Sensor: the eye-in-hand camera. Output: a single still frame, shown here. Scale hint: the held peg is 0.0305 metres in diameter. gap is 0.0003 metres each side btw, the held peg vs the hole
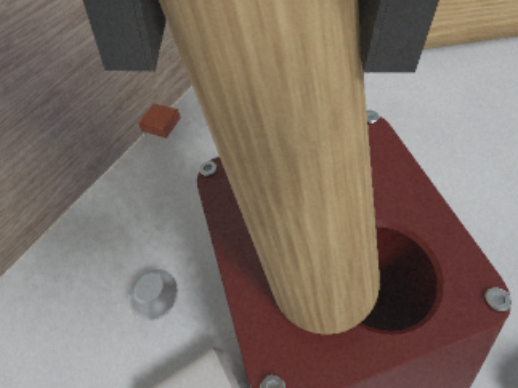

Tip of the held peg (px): [324, 276]
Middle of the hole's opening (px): [381, 271]
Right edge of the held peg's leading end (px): [379, 281]
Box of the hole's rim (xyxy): [327, 223, 437, 328]
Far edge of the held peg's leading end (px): [327, 227]
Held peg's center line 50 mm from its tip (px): [299, 169]
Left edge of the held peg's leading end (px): [272, 271]
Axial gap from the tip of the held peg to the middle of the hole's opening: 4.7 mm
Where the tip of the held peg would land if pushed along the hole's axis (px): [324, 284]
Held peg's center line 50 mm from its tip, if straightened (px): [318, 168]
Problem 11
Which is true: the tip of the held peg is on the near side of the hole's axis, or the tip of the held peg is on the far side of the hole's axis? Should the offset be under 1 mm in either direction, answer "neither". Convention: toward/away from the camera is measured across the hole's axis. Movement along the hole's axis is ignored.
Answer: Near side
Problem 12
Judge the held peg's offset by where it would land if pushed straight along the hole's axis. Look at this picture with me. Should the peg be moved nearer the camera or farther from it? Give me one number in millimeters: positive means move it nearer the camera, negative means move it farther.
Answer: -5.8 mm
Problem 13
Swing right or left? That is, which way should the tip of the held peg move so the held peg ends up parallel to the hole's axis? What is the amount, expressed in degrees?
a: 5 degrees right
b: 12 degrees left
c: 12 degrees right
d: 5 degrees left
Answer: d
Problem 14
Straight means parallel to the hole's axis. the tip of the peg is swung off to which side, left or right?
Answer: right
